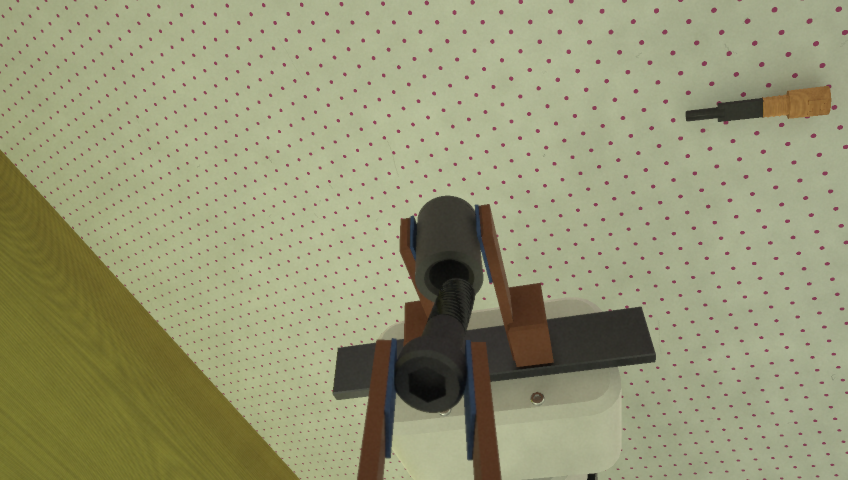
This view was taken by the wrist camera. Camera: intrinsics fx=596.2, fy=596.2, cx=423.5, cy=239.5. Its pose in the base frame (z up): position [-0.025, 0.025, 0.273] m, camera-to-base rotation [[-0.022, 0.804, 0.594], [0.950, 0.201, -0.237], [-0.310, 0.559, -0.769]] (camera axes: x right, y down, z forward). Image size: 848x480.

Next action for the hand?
Tilt the held screw's back end 10° right and 14° to the far side, pivoting on its tip. Move the held screw 2 mm left and 4 mm to the near side. Then slide it straight in.
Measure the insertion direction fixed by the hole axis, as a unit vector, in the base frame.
[0.03, -0.30, -0.95]
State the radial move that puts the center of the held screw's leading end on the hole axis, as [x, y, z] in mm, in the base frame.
[-3.6, -2.4, 0.6]
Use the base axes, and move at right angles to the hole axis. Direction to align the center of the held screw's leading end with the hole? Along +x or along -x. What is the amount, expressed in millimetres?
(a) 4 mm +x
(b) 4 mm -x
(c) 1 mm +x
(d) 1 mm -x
b
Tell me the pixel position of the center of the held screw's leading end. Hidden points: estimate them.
(457, 293)
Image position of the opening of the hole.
(449, 278)
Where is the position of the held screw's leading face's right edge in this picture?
(475, 294)
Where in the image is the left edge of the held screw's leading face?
(440, 292)
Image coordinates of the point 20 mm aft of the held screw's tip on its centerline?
(445, 330)
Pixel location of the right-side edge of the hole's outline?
(469, 277)
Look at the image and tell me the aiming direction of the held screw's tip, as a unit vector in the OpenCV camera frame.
[0.20, -0.36, 0.91]
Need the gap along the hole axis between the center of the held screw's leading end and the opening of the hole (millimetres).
2 mm
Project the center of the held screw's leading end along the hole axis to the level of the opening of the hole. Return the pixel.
(457, 289)
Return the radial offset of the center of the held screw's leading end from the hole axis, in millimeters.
4 mm
